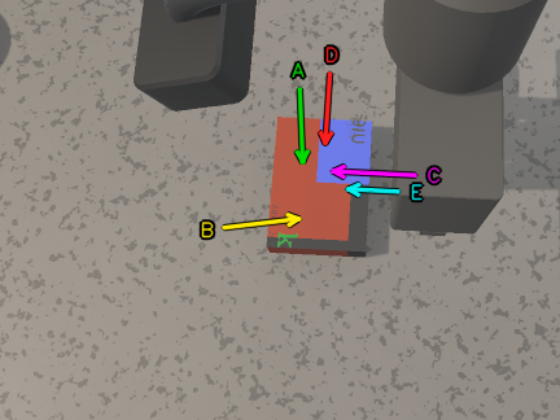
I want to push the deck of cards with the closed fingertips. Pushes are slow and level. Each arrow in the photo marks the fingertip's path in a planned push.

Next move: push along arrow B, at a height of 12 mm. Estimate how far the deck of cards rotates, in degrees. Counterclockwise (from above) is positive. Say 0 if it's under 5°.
12
